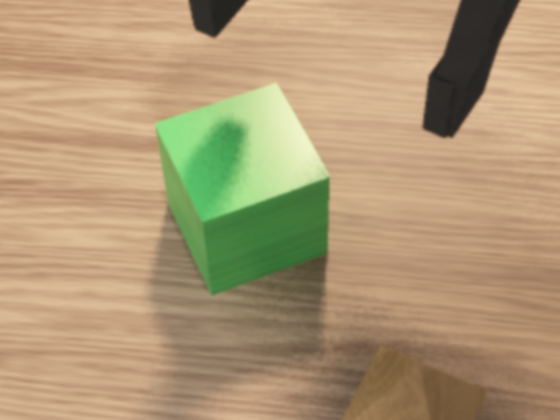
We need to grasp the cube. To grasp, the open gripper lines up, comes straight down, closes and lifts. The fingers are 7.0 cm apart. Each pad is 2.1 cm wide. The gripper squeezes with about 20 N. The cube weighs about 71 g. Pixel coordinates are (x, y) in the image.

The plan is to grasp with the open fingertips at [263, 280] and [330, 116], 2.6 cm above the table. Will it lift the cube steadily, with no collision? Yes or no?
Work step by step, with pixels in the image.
Way in: clear.
The fingers overlap it by 1.7 cm from their tips.
They meet a corner or a slope.
That's too steep for friction to hold.
Answer: No
